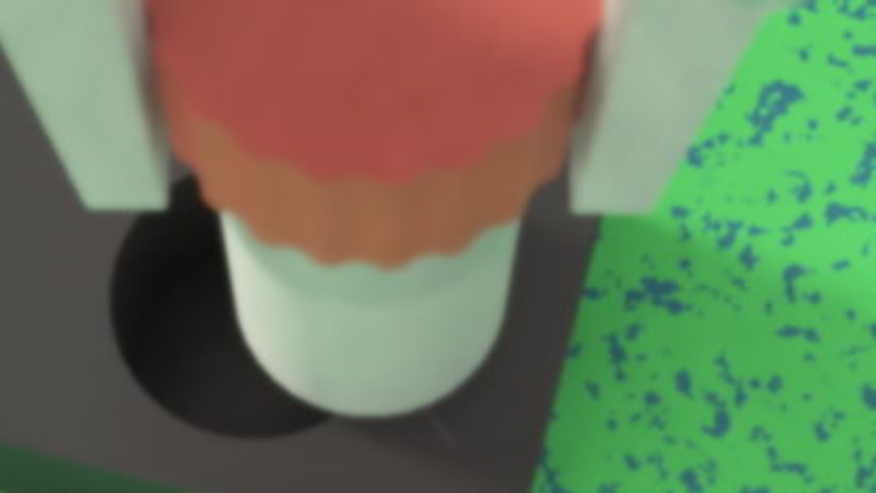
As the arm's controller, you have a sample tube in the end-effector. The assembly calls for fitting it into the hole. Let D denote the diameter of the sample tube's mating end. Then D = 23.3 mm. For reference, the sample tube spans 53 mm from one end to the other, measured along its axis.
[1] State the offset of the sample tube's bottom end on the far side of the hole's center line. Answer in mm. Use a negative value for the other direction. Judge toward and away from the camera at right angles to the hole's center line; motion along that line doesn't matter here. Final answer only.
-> -0.6
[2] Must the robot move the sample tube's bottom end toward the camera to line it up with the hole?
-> No
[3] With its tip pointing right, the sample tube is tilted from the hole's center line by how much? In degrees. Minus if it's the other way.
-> +0.3
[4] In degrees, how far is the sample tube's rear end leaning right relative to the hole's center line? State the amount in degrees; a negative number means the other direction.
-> -0.3
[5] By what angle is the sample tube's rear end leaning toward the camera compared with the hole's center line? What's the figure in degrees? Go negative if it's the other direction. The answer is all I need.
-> -3.5
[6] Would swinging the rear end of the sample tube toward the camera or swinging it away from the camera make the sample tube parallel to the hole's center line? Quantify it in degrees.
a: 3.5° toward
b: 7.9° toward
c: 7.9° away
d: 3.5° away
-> a
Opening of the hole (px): (255, 297)
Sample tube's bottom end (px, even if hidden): (370, 291)
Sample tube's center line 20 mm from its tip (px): (371, 194)
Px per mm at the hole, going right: 11.4
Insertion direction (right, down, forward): [0.01, 0.17, 0.99]
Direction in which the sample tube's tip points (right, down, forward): [0.02, 0.23, 0.97]
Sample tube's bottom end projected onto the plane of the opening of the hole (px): (370, 297)
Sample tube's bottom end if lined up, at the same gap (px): (254, 291)
